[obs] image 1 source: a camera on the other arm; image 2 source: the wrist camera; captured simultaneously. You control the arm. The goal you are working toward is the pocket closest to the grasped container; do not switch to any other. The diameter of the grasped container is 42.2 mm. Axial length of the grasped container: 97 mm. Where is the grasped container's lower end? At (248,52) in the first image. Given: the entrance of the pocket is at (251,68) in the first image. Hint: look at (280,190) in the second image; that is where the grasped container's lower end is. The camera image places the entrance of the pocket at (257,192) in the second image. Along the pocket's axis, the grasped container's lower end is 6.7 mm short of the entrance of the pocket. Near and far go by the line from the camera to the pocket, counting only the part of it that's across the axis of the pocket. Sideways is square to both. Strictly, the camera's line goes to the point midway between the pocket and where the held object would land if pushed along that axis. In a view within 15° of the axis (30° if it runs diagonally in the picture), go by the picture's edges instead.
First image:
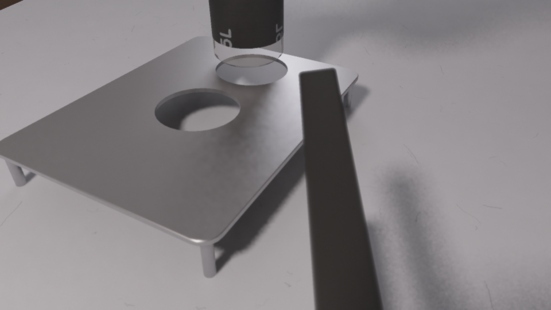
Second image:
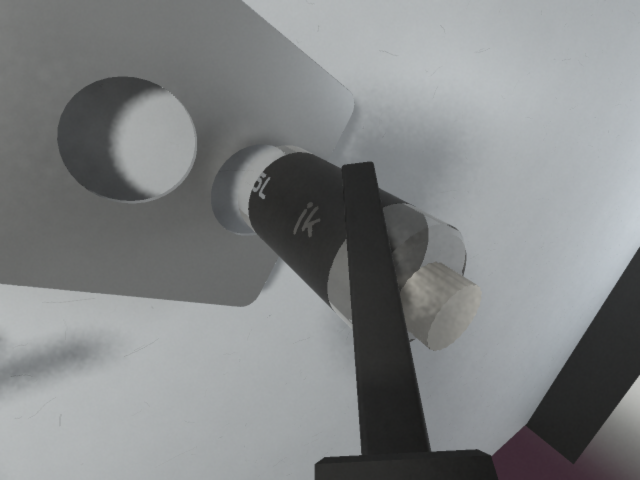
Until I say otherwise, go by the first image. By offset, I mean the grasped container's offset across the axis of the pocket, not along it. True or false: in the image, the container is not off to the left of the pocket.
False
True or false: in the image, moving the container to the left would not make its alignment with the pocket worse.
False
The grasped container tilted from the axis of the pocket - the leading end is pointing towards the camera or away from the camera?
Away
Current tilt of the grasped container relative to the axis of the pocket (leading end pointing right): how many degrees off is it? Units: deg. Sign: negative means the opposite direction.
1.1
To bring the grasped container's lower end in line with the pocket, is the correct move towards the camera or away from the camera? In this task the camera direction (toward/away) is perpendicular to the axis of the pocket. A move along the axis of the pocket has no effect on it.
Towards
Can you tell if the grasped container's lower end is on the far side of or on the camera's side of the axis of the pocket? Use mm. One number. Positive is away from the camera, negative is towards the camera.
8
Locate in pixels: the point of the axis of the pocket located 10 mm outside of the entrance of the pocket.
(251,53)
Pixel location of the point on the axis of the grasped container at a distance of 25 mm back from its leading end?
(247,12)
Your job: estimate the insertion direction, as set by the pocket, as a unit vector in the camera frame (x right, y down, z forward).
[-0.01, 0.81, 0.59]
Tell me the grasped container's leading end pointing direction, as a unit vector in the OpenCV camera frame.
[0.00, 0.78, 0.63]
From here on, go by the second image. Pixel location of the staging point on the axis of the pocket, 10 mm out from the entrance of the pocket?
(268,200)
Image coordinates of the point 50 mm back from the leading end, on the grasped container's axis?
(347,239)
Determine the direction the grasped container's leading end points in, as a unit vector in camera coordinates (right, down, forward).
[-0.56, -0.44, 0.70]
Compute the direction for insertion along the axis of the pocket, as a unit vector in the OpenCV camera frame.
[-0.60, -0.44, 0.67]
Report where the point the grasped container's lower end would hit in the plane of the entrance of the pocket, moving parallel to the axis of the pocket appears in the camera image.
(272,185)
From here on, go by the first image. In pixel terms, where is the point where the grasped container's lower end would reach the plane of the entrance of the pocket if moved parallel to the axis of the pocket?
(249,63)
